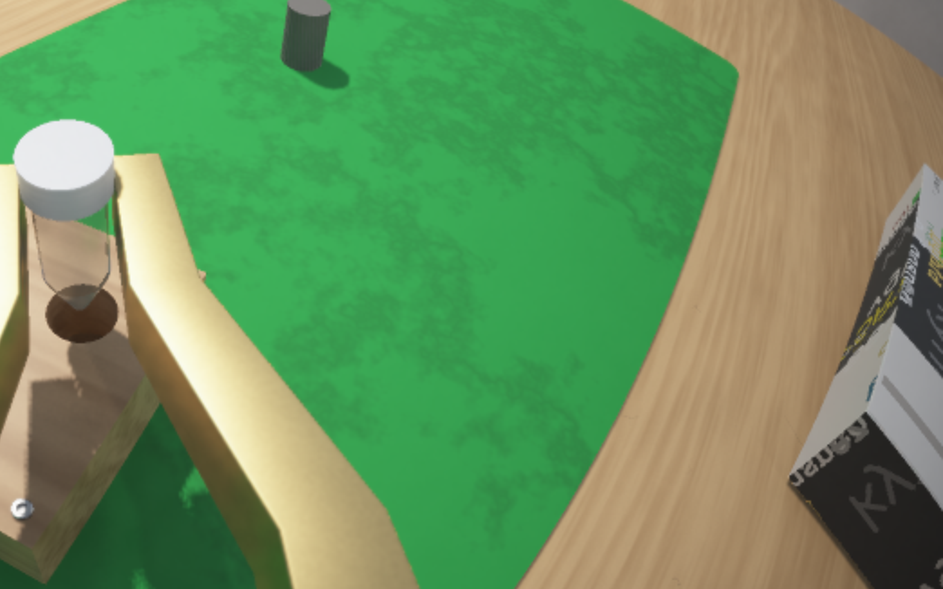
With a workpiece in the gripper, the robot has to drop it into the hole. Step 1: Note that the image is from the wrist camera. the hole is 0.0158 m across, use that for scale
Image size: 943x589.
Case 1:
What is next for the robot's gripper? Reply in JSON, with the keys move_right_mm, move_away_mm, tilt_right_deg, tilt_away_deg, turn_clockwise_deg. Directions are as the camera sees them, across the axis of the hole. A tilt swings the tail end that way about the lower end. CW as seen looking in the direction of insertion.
{"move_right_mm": 0.3, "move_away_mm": 0.3, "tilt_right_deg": 1, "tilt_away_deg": 3, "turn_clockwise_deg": 0}
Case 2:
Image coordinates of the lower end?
(79,303)
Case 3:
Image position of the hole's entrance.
(82,312)
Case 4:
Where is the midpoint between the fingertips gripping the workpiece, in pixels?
(67,192)
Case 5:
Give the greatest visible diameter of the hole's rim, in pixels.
73 px
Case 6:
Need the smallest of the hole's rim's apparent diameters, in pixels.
59 px
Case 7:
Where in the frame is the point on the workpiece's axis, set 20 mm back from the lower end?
(73,244)
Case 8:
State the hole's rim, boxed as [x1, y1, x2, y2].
[45, 284, 118, 342]
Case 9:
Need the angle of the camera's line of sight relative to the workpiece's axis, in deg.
34.1 degrees
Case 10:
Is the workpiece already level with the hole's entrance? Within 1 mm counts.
No
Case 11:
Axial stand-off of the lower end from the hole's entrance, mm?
3.8 mm
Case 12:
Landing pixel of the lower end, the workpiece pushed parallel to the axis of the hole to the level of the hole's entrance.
(80,313)
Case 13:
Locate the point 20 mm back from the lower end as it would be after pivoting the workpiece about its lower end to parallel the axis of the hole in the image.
(74,240)
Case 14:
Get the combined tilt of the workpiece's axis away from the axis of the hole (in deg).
3.0 degrees
